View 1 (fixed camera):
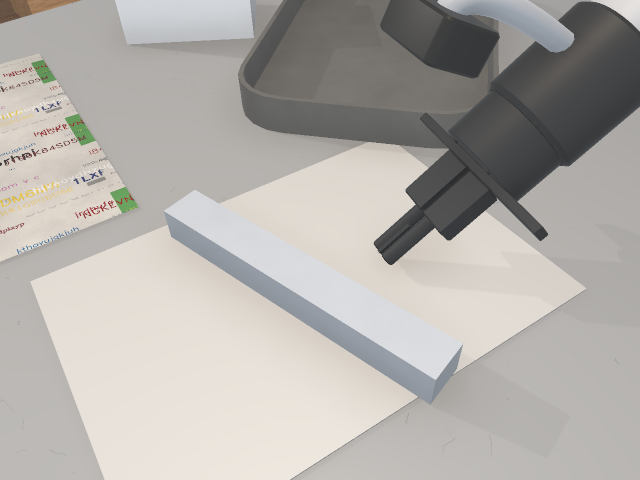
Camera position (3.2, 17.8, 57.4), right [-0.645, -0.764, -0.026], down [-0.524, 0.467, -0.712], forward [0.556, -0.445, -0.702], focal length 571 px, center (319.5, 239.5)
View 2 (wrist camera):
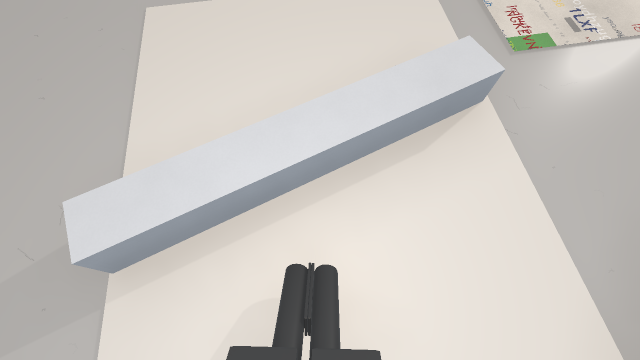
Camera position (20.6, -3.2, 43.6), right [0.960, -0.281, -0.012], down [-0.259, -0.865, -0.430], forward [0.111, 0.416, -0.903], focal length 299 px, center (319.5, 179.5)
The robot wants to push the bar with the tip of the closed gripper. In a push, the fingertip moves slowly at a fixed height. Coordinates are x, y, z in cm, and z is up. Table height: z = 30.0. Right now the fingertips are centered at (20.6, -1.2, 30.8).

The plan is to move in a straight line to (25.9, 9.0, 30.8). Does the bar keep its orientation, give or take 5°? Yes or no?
No

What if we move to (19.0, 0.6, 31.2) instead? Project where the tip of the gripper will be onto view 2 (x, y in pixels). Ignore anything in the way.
(261, 237)

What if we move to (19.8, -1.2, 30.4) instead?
(294, 277)
